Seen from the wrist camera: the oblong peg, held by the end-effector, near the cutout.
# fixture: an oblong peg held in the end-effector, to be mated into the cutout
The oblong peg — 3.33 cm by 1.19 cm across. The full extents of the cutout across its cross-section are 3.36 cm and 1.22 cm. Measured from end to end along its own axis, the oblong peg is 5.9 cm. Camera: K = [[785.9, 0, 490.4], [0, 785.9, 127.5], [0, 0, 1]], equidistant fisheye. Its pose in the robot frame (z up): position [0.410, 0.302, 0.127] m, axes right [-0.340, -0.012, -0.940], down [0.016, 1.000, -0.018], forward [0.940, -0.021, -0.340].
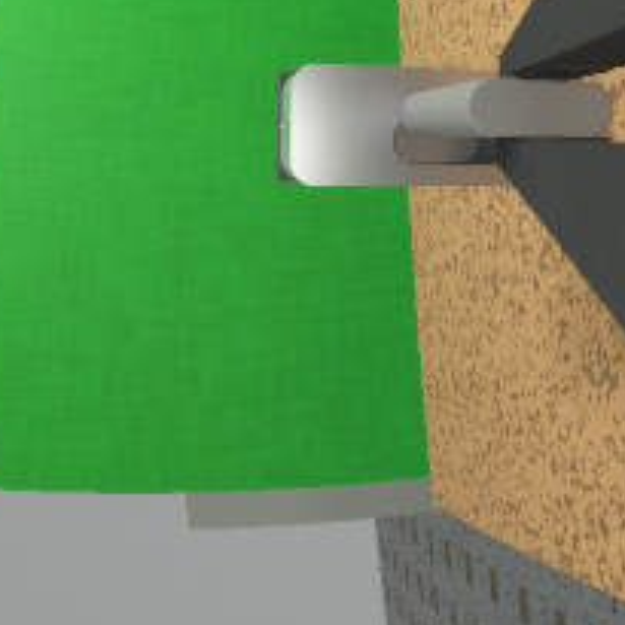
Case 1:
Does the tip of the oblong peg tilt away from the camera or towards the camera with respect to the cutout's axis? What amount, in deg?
0°
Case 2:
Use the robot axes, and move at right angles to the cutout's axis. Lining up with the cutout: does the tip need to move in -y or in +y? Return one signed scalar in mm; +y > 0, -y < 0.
7.1
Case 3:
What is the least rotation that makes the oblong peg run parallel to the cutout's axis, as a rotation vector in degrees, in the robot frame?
[0, 0, 0]
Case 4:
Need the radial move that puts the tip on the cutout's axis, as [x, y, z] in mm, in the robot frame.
[0.0, 7.1, 0.3]
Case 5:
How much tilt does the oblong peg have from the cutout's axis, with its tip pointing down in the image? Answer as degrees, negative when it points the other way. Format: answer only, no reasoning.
0
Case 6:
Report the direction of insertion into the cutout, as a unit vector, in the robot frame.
[1.00, 0.00, 0.00]
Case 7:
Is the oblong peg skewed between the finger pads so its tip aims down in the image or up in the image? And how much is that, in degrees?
0°
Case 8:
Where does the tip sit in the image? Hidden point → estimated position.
(457, 115)
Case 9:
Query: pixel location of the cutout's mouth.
(454, 141)
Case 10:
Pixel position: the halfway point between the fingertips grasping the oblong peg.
(520, 111)
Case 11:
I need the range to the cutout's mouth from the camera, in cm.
21.6 cm
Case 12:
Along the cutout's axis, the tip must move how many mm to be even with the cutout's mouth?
Can't tell exactly from this far: about 0 to 21 mm. A closer look would settle it.
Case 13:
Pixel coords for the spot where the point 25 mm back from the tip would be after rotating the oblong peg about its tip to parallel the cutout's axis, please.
(488, 112)
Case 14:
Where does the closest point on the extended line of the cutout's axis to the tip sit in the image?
(456, 141)
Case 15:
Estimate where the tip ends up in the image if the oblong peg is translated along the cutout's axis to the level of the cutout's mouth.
(456, 115)
